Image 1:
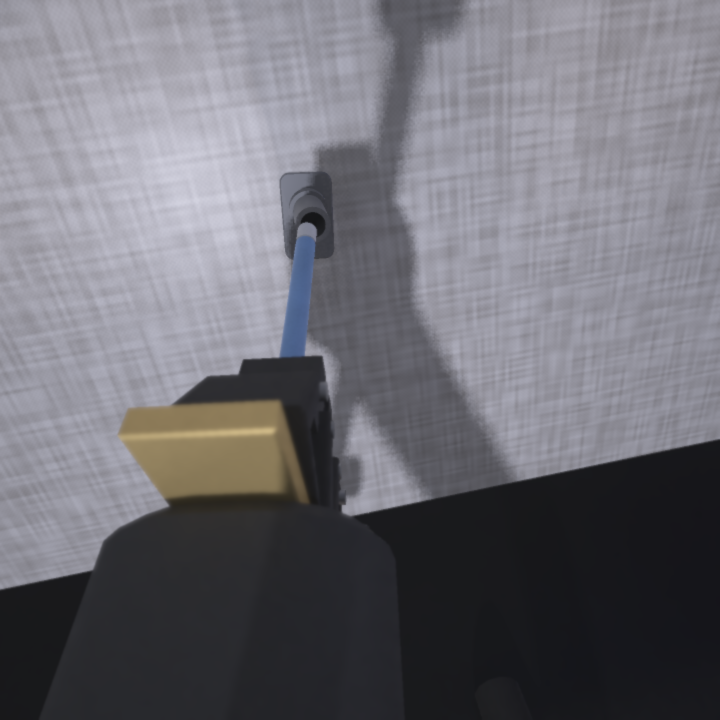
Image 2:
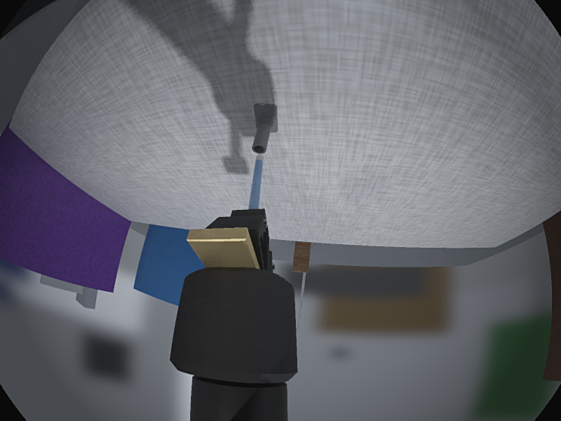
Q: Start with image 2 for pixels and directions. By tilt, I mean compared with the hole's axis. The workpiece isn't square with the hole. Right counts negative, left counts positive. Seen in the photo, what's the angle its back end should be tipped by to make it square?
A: 3°
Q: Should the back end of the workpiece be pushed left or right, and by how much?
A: Left, 3°
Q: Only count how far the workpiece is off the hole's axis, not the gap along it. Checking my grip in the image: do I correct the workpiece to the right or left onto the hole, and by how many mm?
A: Left, 3.0 mm
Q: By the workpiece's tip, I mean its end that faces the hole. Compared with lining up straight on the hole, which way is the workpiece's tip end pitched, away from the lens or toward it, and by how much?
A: Away from the lens, 21°
